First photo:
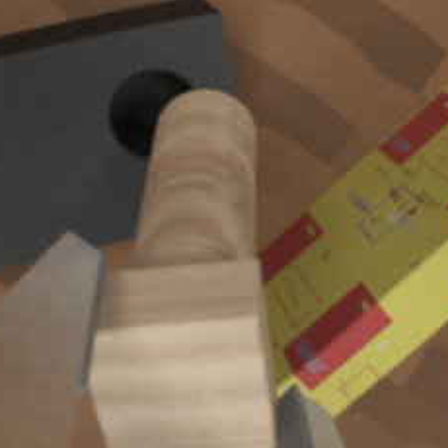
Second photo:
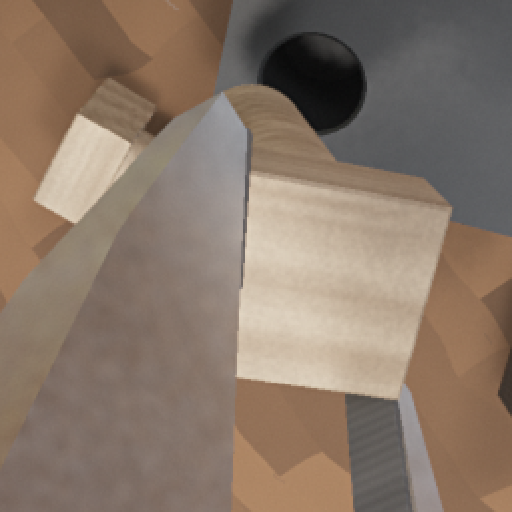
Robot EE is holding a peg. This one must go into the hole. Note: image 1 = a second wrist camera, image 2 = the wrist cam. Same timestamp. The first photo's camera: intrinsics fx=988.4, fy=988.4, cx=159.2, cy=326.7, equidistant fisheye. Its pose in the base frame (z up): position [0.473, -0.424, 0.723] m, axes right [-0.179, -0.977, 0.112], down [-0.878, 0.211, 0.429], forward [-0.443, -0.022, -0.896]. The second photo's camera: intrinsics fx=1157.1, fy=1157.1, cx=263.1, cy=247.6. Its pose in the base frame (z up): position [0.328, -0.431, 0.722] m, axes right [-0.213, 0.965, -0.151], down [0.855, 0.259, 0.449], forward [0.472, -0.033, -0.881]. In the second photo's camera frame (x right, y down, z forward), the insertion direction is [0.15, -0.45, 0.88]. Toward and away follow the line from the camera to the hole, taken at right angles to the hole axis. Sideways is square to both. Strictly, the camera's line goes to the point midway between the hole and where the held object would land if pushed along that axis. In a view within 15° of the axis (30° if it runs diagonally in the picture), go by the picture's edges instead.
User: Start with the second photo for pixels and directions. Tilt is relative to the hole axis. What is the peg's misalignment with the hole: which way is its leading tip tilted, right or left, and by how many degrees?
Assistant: Left, 12 degrees
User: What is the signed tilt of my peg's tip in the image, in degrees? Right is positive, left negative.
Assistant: -12°
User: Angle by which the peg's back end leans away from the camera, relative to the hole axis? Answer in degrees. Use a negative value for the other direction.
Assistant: -13
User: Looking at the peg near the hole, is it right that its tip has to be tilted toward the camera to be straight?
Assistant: Yes
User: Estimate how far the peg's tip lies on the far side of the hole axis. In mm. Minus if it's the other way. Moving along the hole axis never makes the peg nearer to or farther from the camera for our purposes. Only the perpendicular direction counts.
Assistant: 3.4
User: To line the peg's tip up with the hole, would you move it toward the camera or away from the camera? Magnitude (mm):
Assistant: toward, 3.4 mm
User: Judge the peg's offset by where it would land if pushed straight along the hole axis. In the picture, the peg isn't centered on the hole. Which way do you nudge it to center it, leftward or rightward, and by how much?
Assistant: Rightward, 7.9 mm
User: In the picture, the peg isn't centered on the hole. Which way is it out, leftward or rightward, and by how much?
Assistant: Leftward, 7.9 mm
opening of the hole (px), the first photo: (156, 115)
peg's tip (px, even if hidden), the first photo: (206, 130)
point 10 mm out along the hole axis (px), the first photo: (160, 125)
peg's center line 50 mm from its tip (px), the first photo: (192, 263)
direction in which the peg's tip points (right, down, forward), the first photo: [0.09, -0.63, 0.77]
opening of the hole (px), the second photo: (311, 85)
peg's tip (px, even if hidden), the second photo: (248, 137)
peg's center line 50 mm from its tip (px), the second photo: (286, 212)
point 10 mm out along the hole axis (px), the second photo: (305, 101)
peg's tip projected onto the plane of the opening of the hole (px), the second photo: (271, 85)
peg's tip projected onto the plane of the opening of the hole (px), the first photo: (187, 99)
